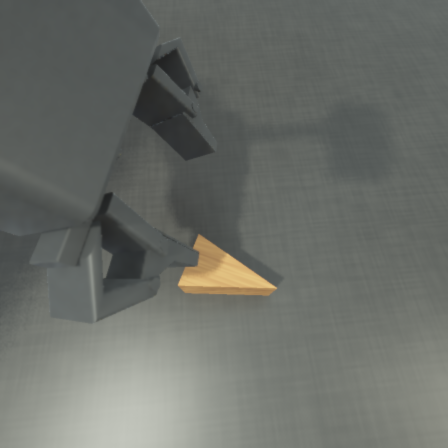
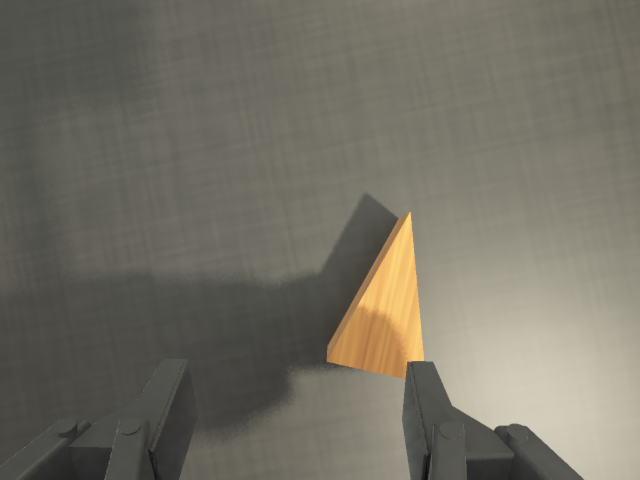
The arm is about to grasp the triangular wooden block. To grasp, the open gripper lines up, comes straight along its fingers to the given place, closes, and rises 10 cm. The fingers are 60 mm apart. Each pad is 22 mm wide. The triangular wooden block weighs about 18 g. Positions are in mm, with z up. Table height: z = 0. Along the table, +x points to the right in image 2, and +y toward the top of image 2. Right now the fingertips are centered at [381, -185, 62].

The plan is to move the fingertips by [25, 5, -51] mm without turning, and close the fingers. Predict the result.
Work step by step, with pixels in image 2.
Open fingertips: [293, 341] and [450, 342]
Their height above the table: 11 mm
Way in: clear.
The fingers overlap it by 23 mm from their tips.
Width at the pads: 33 mm
Once gripped, the pads press on it head-on.
Weight: about 18 g
Center of mass: [383, 313]
The pads can hold that.
Answer: It's held firmly, and lifts cleanly.

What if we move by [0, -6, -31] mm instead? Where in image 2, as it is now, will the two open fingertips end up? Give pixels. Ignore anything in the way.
[217, 384] and [391, 386]

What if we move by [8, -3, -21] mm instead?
[235, 381] and [420, 383]

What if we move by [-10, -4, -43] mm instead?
[197, 370] and [360, 371]

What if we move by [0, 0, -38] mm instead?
[222, 361] and [389, 363]

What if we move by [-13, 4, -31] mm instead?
[181, 354] and [355, 356]

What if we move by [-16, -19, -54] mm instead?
[190, 402] and [344, 404]
